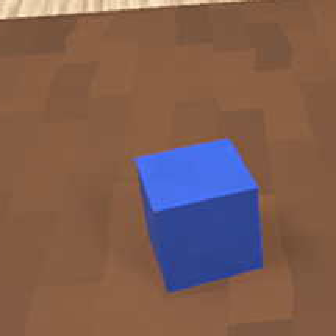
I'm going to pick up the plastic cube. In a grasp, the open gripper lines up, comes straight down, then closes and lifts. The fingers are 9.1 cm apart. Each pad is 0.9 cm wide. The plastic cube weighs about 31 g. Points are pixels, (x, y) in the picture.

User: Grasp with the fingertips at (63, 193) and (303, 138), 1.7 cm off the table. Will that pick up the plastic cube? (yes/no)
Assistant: no
